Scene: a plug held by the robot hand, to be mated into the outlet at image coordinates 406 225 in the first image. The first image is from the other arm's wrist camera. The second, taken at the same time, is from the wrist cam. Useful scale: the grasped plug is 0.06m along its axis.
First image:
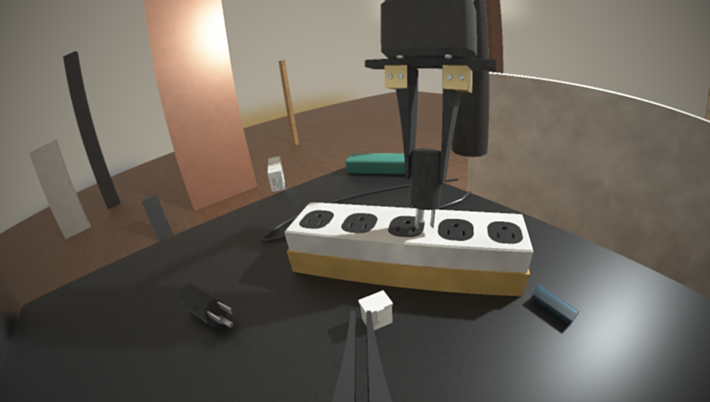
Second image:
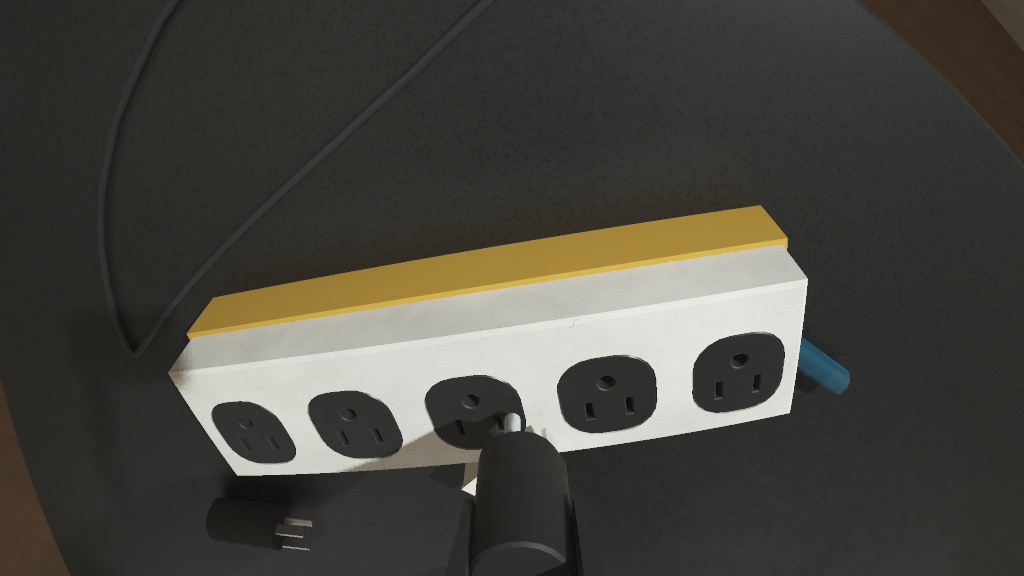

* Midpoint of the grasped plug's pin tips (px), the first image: (422, 224)
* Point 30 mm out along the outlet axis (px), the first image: (405, 194)
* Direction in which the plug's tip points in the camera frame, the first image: [0.00, 0.95, 0.32]
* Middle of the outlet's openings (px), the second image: (475, 415)
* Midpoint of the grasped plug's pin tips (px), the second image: (522, 431)
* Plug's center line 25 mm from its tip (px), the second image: (523, 484)
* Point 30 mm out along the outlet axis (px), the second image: (468, 490)
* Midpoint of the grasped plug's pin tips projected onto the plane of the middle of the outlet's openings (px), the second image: (522, 419)
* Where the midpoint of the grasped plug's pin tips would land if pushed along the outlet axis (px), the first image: (422, 230)
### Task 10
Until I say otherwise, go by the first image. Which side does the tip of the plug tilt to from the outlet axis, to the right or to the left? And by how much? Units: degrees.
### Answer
4° left
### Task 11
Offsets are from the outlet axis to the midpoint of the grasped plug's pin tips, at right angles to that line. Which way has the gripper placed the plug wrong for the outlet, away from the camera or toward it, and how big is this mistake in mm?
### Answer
Toward the camera, 6.6 mm.
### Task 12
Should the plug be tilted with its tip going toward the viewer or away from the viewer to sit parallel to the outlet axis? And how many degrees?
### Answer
10° away
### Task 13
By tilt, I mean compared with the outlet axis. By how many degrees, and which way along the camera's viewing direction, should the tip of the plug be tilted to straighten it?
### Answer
10° away from the camera
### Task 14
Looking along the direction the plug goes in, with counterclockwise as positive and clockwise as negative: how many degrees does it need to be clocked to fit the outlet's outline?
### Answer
-20°
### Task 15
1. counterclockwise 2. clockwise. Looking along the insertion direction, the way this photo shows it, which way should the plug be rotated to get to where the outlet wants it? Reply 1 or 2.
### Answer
2
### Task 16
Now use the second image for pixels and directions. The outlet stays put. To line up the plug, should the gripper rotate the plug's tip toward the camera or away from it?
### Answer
Rotate the tip 11° toward the camera.
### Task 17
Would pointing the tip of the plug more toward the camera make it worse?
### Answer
No
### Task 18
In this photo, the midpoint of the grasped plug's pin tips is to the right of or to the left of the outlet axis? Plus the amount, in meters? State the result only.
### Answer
0.0148 m right
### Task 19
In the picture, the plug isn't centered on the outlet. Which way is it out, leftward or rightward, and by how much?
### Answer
Rightward, 14.8 mm
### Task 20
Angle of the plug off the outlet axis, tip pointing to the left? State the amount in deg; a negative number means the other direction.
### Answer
0
